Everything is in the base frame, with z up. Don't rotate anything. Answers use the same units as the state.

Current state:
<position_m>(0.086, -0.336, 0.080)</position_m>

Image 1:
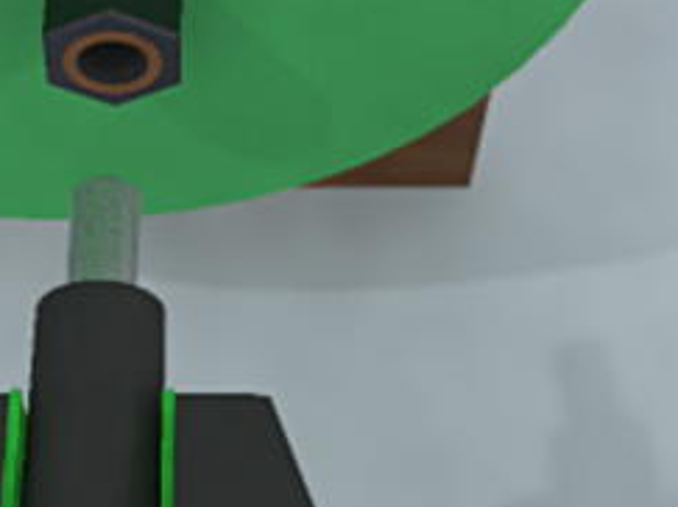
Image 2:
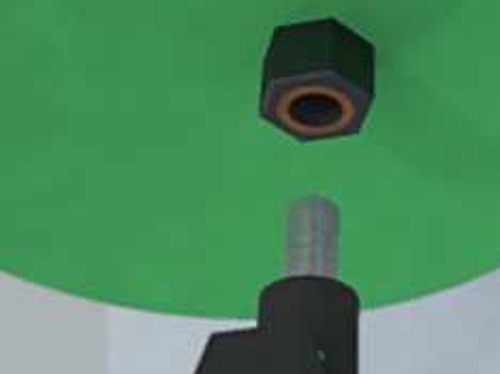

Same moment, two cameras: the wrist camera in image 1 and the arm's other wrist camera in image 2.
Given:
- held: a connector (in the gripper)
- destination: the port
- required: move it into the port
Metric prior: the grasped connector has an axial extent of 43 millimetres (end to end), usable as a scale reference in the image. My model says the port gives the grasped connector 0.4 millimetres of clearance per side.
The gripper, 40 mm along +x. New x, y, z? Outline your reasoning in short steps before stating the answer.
Now at (0.086, -0.336, 0.080)
Move by (0.040, 0.000, 0.000)
x: 0.086 + 0.040 = 0.126
y: -0.336 + 0.000 = -0.336
z: 0.080 + 0.000 = 0.080
=> (0.126, -0.336, 0.080)
